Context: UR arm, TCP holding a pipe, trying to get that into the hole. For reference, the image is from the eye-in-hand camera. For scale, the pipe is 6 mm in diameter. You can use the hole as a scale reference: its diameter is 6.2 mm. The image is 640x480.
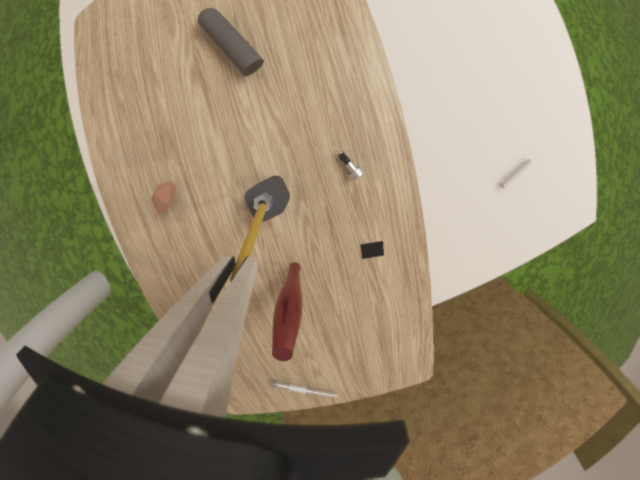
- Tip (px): (262, 207)
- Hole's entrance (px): (261, 204)
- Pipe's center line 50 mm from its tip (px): (248, 243)
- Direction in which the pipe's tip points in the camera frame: [-0.03, -0.52, 0.85]
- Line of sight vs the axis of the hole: 16 degrees
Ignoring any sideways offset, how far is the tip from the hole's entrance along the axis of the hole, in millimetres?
Can't tell exactly at this size: about 1 to 23 mm. A closer look would help.
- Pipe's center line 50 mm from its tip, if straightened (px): (245, 227)
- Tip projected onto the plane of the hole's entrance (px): (265, 204)
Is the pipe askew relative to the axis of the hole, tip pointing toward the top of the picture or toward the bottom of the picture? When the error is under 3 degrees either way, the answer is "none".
Up
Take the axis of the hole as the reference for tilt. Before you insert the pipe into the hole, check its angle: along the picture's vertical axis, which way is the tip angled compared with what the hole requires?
Up
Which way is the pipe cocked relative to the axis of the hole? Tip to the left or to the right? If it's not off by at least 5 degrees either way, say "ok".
ok
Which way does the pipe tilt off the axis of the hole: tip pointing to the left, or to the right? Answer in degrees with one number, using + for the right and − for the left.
-1
